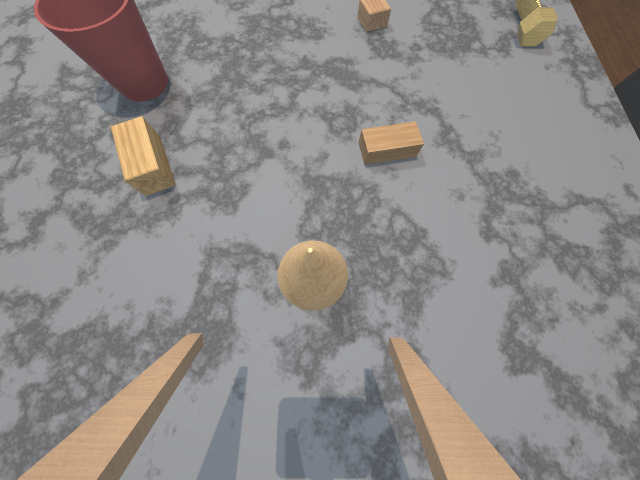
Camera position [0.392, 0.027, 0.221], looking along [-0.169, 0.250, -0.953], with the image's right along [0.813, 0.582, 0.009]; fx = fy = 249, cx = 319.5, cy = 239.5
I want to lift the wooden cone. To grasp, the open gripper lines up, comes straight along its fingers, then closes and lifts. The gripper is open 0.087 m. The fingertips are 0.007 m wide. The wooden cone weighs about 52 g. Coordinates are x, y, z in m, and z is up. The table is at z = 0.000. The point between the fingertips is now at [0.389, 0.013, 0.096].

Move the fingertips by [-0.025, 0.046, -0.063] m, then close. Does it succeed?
Yes.

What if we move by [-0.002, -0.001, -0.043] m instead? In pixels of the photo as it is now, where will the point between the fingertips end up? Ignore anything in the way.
[297, 334]

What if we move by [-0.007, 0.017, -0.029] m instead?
[308, 304]
